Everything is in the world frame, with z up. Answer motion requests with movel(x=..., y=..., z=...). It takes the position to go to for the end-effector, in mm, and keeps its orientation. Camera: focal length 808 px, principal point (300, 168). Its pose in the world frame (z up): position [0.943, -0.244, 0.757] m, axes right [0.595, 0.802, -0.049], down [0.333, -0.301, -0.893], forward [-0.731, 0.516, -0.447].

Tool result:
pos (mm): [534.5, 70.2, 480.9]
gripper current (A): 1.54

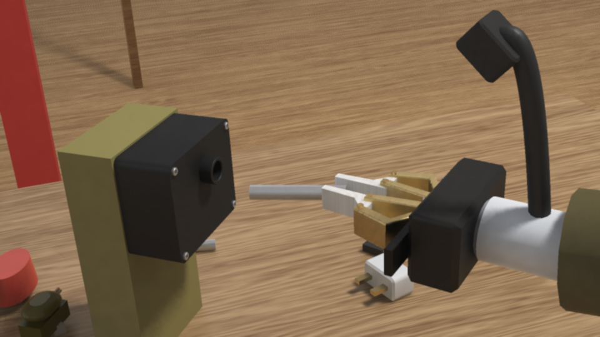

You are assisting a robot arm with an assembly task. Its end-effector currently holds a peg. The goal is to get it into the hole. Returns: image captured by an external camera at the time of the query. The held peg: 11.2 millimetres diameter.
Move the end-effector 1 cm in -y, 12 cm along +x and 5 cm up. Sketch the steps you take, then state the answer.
Now at [534.5, 70.2, 480.9]
Move by [120.0, -10.0, 50.0]
x: 534.5 + 120.0 = 654.5
y: 70.2 - 10.0 = 60.2
z: 480.9 + 50.0 = 530.9
Answer: movel(x=654.5, y=60.2, z=530.9)
